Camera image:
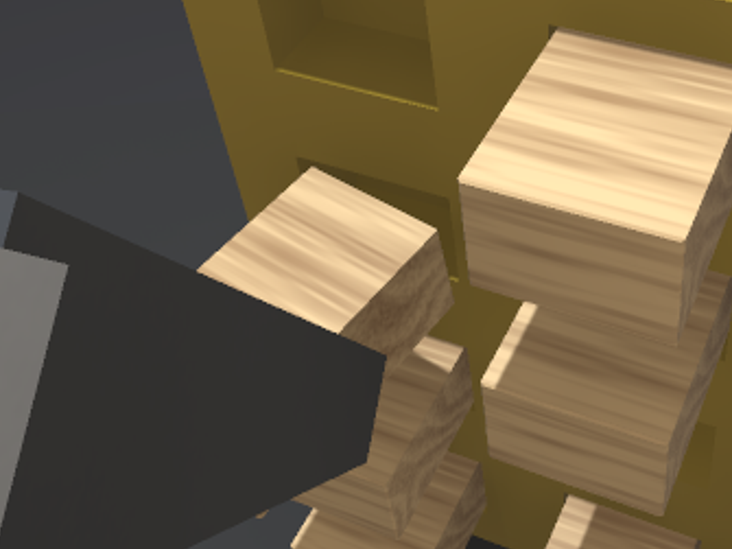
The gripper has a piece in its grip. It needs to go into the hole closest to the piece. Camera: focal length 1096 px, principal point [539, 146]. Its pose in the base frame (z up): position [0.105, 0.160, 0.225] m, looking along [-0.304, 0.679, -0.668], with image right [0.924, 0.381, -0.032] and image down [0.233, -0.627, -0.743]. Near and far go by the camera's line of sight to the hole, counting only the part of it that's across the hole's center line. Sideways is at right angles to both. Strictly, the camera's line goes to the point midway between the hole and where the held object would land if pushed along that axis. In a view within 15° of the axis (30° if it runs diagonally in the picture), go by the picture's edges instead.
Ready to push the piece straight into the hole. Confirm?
No. Tilt the piece's tail end 9° to the right and 10° toward the viewer, pivoting on its leading end. Move the piece 2.1 mm to the left and 4.2 mm away from the viewer. Then slide it straight in.

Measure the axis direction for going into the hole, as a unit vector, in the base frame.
[0.00, 1.00, 0.00]

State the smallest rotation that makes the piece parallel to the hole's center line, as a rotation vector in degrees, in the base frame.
[-4, 0, 13]

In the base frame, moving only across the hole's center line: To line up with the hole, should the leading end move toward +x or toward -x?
-x

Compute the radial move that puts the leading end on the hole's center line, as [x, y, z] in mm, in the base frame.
[-3.9, 0.0, -2.6]

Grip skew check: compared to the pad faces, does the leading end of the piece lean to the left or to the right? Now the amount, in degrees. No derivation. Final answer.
22° right
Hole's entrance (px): [378, 219]
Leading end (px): [384, 233]
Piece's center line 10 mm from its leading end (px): [341, 276]
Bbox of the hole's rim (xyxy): [295, 156, 459, 281]
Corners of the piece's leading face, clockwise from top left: [312, 165], [438, 228], [455, 301], [337, 238]
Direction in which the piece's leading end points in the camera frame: [0.58, -0.61, 0.55]
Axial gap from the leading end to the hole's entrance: 4.5 mm
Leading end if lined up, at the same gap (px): [364, 238]
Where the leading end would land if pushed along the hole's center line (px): [397, 214]
